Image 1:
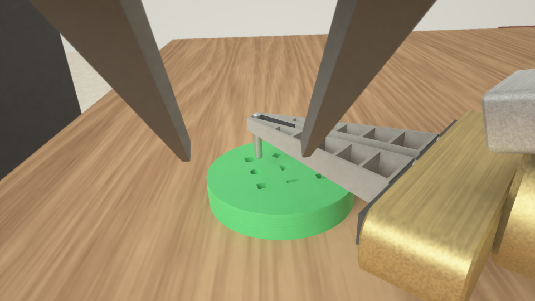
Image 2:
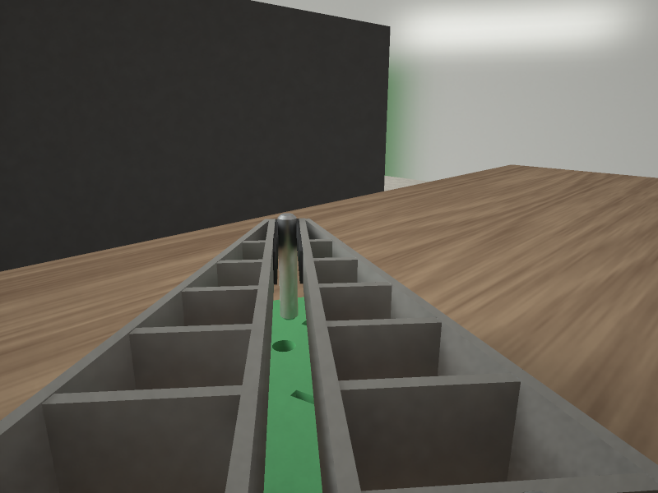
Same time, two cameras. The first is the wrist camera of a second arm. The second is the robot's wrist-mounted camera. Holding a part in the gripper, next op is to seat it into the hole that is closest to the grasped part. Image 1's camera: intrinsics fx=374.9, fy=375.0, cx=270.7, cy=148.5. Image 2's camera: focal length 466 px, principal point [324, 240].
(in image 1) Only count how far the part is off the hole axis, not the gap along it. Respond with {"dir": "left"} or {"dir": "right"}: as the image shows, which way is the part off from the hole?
{"dir": "right"}

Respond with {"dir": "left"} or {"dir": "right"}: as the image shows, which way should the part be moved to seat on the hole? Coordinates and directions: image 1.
{"dir": "left"}

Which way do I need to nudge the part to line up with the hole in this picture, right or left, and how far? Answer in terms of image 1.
Left, 3.0 mm
